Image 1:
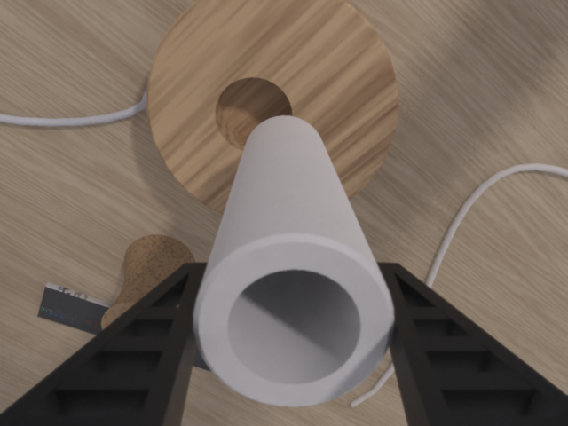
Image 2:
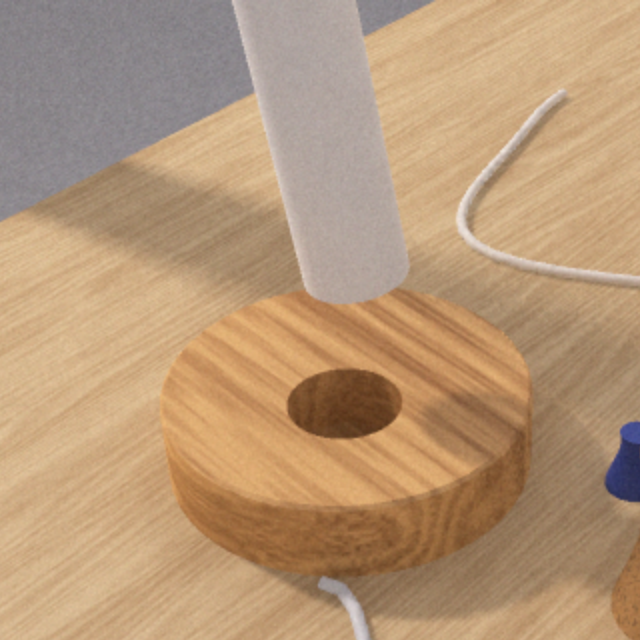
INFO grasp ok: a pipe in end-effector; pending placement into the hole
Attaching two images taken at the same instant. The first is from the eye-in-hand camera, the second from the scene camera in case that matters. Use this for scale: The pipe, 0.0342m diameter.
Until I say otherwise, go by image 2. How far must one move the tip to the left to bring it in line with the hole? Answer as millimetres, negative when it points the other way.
6.2

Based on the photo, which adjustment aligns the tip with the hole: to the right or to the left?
Left

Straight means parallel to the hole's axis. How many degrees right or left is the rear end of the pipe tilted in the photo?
9° left.

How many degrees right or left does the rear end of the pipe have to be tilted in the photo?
9° right.

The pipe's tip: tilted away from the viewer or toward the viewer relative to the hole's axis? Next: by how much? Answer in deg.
Toward, 1°

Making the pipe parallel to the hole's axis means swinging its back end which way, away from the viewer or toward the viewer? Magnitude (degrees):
Toward, 1°

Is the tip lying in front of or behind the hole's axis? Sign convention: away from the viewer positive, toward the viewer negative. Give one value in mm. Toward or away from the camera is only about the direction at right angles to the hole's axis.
14.5
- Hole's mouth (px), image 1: [253, 116]
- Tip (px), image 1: [284, 156]
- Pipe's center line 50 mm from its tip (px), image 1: [286, 191]
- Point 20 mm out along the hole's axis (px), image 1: [251, 129]
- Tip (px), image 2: [356, 273]
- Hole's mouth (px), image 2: [344, 402]
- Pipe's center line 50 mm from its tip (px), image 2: [324, 132]
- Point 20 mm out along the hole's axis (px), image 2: [341, 353]
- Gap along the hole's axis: 40.3 mm
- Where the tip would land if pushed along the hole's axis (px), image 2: [362, 375]
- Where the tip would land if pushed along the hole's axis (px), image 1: [284, 126]

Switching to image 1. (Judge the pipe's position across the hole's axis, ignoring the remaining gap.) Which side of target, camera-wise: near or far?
Far.
